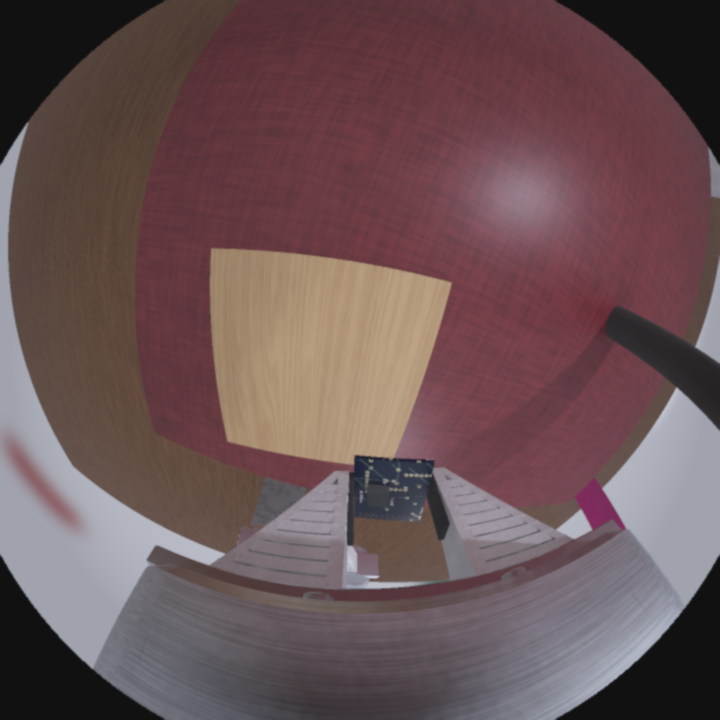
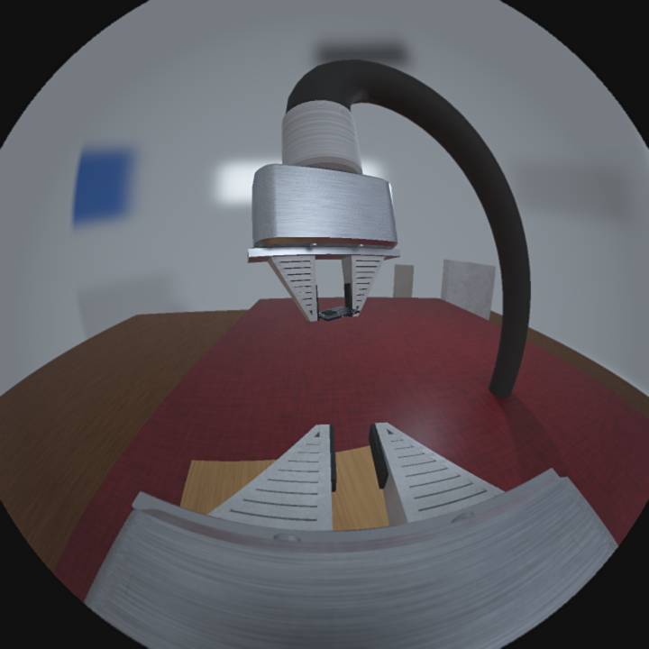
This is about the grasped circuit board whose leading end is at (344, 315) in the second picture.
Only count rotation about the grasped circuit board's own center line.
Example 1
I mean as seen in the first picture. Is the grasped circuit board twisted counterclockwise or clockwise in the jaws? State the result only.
clockwise
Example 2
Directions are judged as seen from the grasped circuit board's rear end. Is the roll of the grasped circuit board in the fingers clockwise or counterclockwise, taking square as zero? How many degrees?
8° clockwise
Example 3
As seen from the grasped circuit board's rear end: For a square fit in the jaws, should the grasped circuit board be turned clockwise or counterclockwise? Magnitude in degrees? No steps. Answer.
8° counterclockwise
